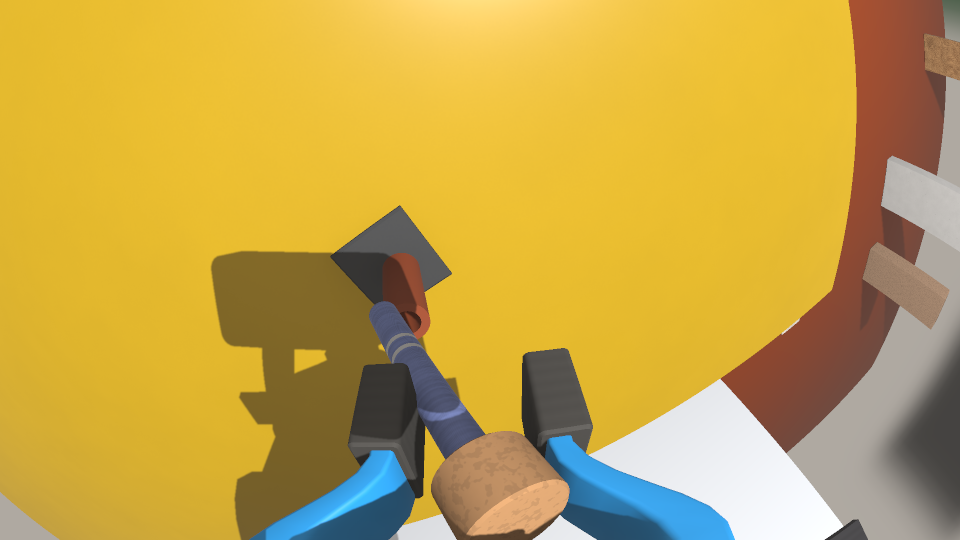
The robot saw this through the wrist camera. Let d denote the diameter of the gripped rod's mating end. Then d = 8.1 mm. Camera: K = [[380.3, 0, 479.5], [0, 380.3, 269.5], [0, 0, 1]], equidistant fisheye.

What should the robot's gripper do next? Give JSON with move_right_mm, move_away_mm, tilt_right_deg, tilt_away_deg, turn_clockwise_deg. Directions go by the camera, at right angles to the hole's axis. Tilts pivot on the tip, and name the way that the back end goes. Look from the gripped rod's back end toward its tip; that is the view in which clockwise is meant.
{"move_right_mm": 6.7, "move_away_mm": 6.1, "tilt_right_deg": -14, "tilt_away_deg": 7, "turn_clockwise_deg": 0}
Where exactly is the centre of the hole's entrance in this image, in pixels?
(407, 323)
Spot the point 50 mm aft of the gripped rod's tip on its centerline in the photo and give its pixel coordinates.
(458, 436)
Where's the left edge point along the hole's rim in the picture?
(392, 324)
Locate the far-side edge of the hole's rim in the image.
(407, 334)
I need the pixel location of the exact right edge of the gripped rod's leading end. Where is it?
(395, 311)
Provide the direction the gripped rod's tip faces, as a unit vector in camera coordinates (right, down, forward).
[-0.46, -0.33, 0.82]
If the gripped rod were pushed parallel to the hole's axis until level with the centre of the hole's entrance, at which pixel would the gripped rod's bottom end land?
(382, 307)
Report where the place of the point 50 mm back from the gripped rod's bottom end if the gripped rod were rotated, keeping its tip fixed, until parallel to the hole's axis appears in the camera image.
(392, 470)
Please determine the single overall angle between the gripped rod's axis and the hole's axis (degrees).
16°
